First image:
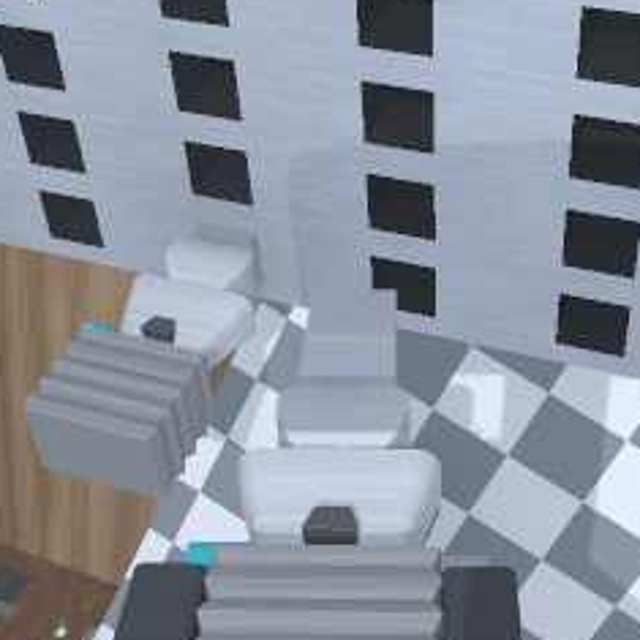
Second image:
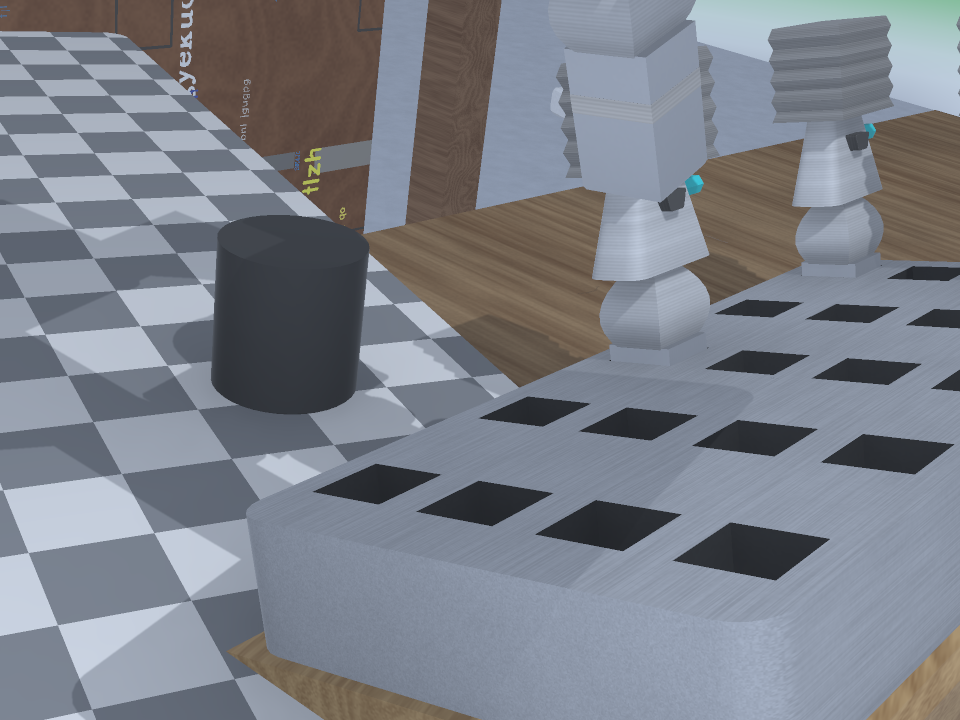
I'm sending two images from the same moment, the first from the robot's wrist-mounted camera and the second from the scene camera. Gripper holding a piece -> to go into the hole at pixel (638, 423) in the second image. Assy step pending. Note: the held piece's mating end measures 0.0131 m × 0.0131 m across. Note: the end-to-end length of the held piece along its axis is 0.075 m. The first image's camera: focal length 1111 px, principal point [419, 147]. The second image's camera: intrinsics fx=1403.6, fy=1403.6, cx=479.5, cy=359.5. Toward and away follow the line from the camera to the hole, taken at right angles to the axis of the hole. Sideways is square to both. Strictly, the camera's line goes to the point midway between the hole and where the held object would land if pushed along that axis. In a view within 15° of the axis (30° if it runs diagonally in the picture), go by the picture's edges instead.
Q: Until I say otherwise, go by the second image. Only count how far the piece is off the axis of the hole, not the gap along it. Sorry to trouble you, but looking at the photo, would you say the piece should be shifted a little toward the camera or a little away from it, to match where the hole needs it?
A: away
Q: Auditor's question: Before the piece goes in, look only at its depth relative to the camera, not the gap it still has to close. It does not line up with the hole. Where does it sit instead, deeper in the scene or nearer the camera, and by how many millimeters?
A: Nearer the camera, 10.0 mm
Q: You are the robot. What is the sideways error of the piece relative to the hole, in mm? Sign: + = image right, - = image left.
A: +4.2 mm
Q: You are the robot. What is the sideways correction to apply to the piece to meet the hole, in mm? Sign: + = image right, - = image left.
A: -4.2 mm
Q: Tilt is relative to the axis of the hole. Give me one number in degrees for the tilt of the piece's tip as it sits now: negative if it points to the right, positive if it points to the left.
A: -1.9°
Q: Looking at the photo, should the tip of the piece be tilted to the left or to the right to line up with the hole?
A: To the left.
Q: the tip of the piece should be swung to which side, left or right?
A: left
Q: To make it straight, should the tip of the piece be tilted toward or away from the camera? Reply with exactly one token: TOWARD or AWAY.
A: TOWARD
